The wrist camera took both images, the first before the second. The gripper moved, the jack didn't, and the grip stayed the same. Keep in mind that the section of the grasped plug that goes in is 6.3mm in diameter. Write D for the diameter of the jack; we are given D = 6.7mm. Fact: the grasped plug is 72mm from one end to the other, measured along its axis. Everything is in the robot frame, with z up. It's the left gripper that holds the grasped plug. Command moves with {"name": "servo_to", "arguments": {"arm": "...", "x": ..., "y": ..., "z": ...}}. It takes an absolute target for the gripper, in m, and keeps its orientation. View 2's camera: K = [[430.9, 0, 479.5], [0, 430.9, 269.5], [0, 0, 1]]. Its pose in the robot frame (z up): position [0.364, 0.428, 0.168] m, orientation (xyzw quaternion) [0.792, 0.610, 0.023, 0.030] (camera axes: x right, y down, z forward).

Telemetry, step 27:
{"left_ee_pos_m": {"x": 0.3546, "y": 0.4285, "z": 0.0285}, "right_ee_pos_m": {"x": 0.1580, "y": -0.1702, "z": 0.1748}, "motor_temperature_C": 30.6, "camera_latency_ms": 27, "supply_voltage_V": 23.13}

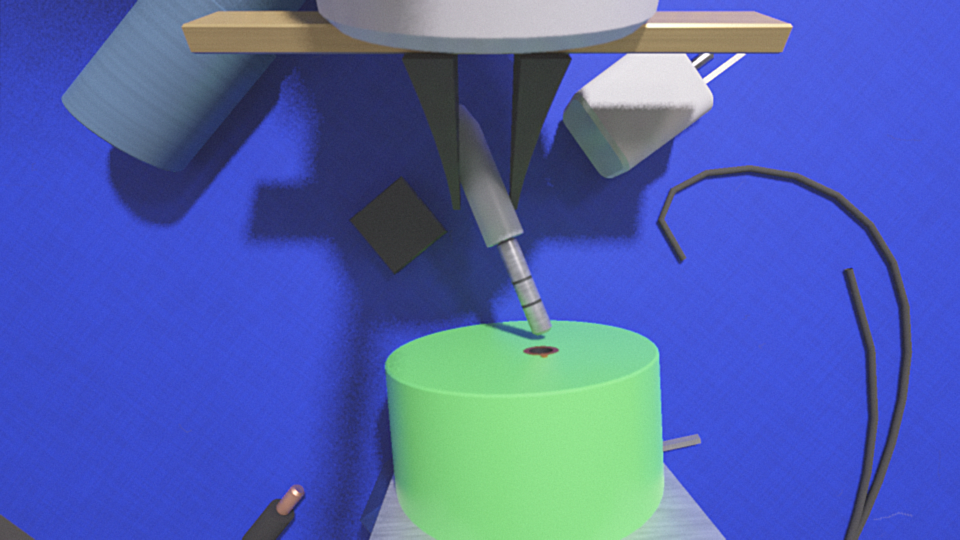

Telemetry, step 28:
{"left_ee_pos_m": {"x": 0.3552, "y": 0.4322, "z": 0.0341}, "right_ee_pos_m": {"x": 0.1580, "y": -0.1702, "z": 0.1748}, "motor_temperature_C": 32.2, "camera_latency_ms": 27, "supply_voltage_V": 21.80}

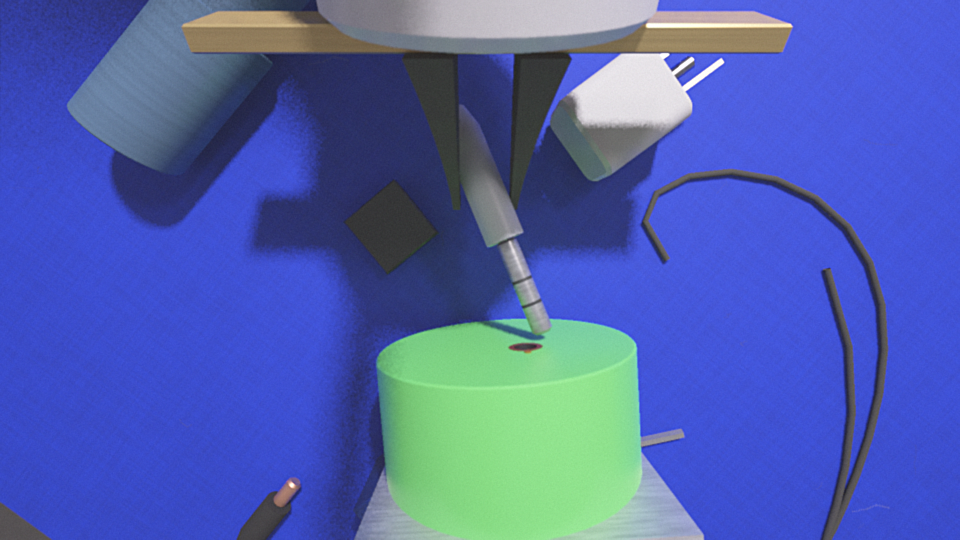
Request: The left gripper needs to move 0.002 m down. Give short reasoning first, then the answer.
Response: Now at {"x": 0.3552, "y": 0.4322, "z": 0.0341}
Move by {"x": 0.0000, "y": 0.0000, "z": -0.0020}
x: 0.3552 + 0.0000 = 0.3552
y: 0.4322 + 0.0000 = 0.4322
z: 0.0341 - 0.0020 = 0.0321
Answer: {"name": "servo_to", "arguments": {"arm": "left", "x": 0.3552, "y": 0.4322, "z": 0.0321}}

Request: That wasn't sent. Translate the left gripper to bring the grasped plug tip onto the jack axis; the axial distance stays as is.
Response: {"name": "servo_to", "arguments": {"arm": "left", "x": 0.3541, "y": 0.4262, "z": 0.0393}}

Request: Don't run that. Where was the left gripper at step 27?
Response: {"x": 0.3546, "y": 0.4285, "z": 0.0285}
